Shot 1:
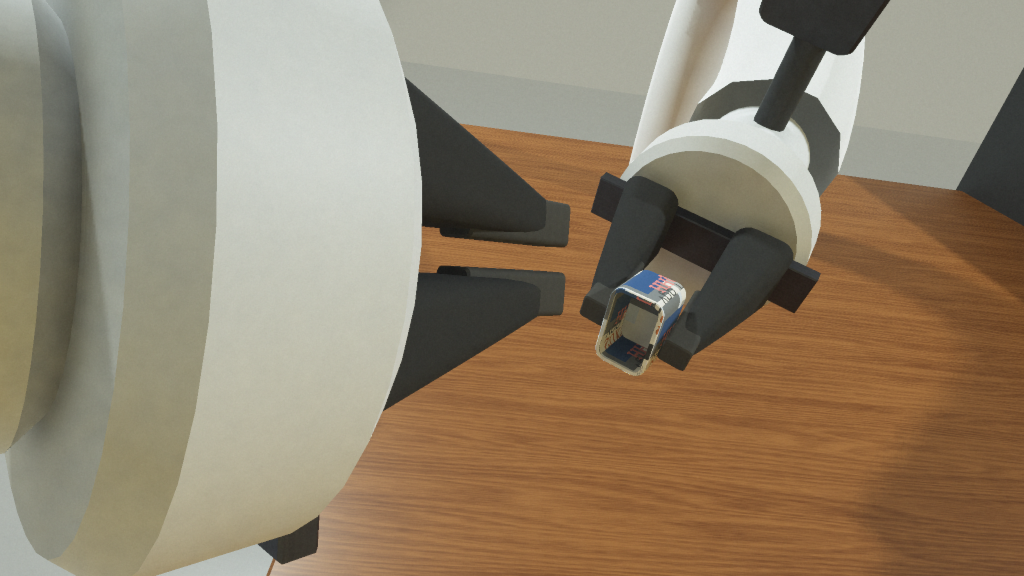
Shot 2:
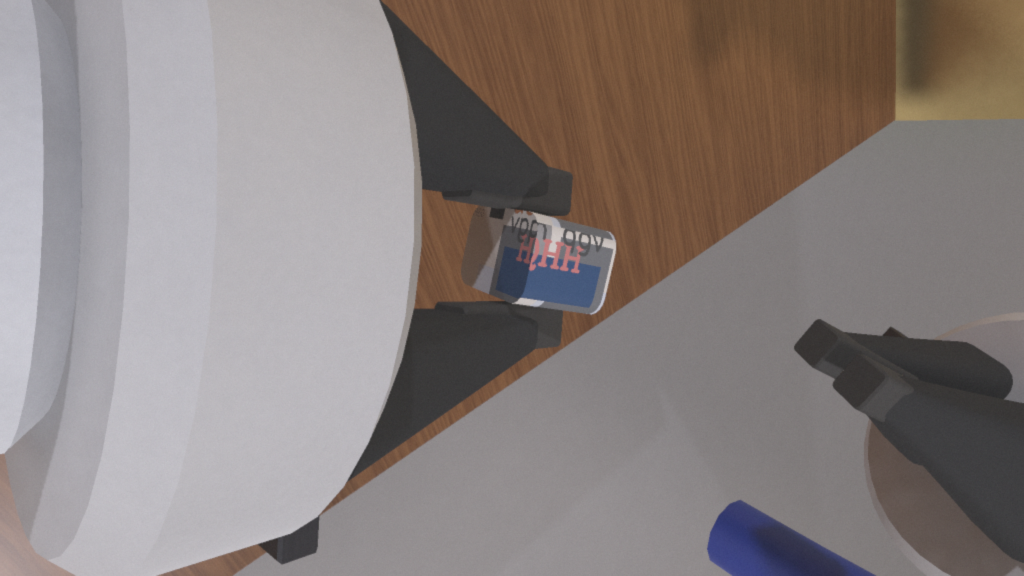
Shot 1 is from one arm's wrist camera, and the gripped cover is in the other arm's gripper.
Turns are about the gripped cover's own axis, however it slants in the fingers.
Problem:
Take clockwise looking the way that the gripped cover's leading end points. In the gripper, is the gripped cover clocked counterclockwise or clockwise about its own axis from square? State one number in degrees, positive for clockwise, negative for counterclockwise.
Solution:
7
